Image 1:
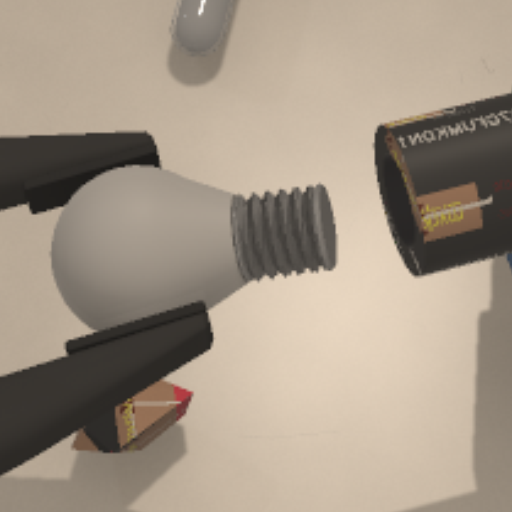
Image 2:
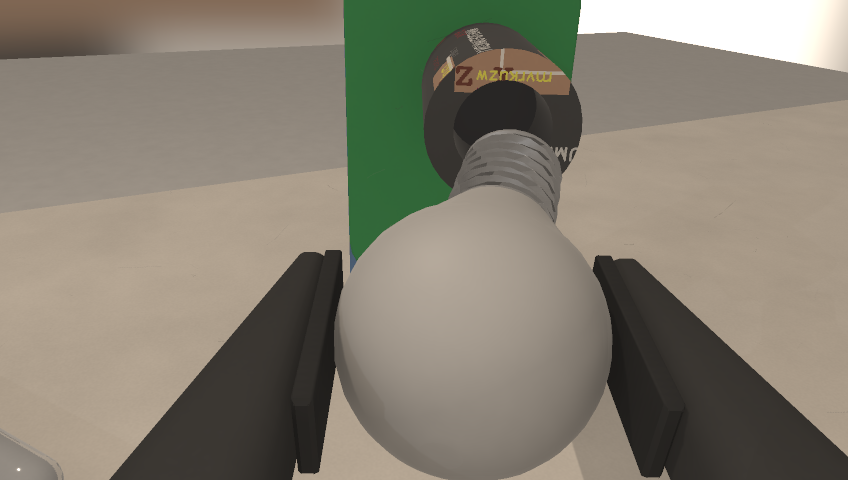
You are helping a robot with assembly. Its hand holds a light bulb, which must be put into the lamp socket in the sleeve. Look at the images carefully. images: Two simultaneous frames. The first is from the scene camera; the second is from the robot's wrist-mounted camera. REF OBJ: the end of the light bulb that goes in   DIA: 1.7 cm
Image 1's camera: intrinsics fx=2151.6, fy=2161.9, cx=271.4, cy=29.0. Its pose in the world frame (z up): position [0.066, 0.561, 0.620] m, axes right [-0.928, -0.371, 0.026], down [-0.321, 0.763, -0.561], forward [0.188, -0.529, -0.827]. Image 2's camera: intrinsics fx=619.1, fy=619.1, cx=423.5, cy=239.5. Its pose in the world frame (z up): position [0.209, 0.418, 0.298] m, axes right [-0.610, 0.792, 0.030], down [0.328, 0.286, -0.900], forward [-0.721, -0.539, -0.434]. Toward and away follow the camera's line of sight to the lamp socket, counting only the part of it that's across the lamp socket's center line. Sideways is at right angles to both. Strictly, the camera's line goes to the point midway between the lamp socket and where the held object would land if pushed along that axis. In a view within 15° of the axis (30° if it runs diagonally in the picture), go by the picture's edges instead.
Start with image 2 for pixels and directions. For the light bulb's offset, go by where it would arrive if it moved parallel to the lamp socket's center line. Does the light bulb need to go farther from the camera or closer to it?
Closer to the camera, by 3 mm.
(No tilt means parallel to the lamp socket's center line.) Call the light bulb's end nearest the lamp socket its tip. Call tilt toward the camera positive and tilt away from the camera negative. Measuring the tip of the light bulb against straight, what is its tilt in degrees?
+7°
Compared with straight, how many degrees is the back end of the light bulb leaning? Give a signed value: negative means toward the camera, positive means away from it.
+7°
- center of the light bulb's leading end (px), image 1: [328, 226]
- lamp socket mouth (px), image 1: [398, 201]
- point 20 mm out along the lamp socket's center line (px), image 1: [297, 226]
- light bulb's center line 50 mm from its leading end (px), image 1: [75, 262]
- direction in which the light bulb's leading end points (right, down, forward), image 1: [0.97, -0.15, -0.17]
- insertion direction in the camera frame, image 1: [0.96, -0.22, 0.18]
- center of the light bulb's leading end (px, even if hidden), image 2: [511, 170]
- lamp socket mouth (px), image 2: [502, 130]
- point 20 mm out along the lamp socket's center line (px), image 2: [519, 165]
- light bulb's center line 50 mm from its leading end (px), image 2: [448, 423]
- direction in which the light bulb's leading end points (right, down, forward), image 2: [0.24, -0.63, 0.74]
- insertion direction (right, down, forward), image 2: [-0.01, -0.43, 0.90]
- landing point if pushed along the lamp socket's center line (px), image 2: [501, 146]
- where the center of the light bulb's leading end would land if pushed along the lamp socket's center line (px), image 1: [397, 209]
